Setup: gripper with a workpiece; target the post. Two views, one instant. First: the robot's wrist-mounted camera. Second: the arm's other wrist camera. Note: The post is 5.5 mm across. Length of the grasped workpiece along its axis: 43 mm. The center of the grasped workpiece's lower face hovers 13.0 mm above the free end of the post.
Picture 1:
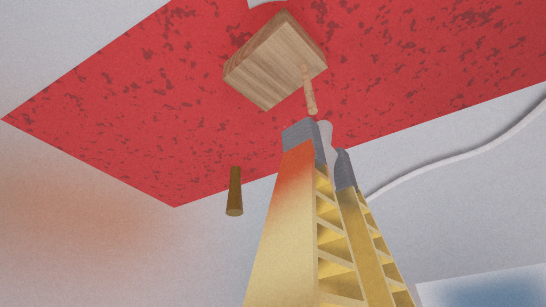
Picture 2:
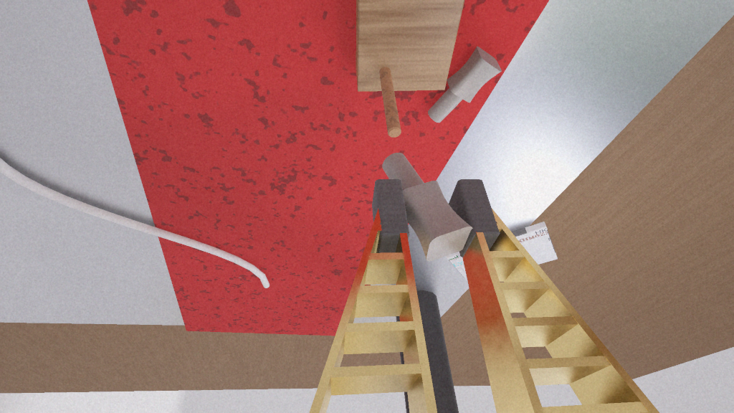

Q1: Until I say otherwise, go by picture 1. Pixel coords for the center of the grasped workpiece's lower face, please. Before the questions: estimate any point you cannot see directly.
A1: (323, 127)
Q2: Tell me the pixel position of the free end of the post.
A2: (313, 112)
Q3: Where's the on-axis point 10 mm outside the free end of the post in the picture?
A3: (315, 124)
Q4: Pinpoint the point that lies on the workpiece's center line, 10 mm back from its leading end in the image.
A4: (321, 138)
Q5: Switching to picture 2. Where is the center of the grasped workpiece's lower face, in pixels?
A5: (393, 162)
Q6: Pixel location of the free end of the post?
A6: (394, 133)
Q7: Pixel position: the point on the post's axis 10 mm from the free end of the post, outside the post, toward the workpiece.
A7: (397, 150)
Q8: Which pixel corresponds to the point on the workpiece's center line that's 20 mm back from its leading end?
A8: (416, 196)
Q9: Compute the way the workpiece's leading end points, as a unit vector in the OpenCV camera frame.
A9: [-0.37, -0.69, 0.62]
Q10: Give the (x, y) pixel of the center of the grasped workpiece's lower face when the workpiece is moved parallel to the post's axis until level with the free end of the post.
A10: (390, 139)
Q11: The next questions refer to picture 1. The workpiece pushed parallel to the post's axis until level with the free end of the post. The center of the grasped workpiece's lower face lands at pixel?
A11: (319, 110)
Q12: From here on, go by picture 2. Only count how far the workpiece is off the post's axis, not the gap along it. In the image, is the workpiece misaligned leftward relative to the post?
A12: Yes
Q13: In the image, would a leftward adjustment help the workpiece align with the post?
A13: No
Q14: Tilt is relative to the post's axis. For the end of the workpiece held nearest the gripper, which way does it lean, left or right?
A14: right
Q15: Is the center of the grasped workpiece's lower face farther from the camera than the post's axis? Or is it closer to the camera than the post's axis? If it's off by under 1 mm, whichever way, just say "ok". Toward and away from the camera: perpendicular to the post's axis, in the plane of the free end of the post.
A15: farther
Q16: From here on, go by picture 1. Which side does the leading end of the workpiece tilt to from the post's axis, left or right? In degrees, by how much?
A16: 12° right
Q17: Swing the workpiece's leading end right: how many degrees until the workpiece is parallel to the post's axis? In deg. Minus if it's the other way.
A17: -12
